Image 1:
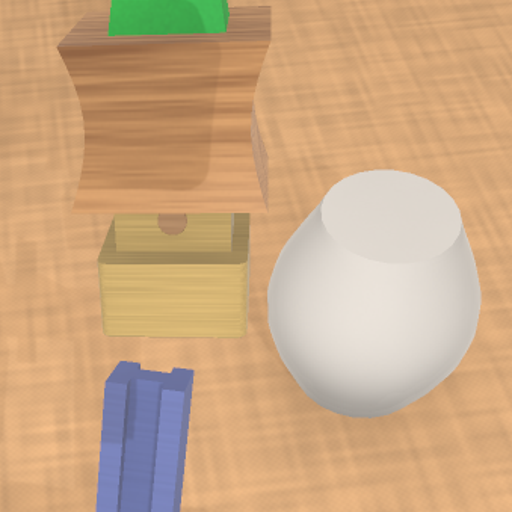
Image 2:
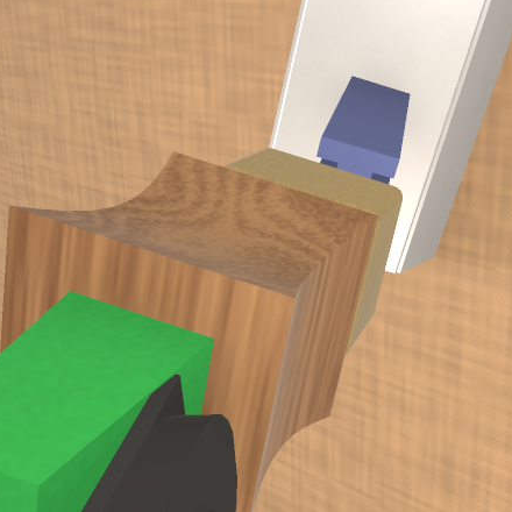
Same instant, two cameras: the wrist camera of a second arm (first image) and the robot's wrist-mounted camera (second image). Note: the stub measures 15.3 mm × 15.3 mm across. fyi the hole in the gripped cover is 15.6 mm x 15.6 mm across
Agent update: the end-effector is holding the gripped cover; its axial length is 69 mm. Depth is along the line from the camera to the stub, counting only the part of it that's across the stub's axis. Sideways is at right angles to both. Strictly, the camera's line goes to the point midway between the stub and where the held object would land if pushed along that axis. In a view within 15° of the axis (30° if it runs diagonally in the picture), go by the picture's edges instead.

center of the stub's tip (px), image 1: [151, 375]
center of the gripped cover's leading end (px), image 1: [179, 306]
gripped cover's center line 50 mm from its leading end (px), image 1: [170, 29]
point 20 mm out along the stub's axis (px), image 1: [159, 275]
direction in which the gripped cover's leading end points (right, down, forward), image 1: [0.05, 0.86, 0.50]
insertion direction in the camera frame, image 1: [-0.08, 0.95, 0.30]
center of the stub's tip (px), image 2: [351, 183]
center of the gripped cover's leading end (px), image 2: [318, 235]
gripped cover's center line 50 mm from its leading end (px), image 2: [135, 390]
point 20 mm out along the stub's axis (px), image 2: [336, 230]
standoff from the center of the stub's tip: 15.1 mm
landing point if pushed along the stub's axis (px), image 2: [331, 199]
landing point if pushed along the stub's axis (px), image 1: [172, 382]

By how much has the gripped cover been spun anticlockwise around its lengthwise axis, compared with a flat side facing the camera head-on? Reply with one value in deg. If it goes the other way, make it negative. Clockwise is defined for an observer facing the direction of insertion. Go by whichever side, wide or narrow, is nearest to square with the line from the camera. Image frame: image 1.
-5.4

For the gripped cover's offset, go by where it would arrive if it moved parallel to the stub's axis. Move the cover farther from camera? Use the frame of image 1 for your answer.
Yes

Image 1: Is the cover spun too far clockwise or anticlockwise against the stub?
anticlockwise

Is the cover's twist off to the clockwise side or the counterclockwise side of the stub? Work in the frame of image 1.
counterclockwise

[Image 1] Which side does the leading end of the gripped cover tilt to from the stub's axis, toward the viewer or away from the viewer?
away

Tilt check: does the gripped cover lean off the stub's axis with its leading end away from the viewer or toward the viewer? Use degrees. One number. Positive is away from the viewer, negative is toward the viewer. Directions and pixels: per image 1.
12.9

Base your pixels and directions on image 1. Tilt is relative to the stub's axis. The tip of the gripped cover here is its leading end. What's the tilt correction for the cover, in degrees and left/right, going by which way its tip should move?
6.5° left
